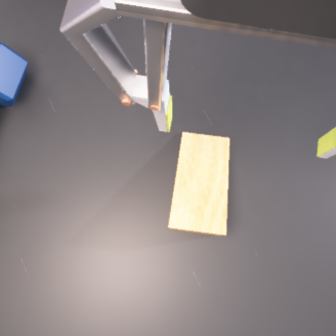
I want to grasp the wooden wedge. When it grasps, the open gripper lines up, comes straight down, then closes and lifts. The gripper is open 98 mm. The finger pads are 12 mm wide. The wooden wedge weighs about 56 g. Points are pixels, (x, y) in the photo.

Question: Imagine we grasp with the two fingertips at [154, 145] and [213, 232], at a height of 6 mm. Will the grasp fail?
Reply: Yes
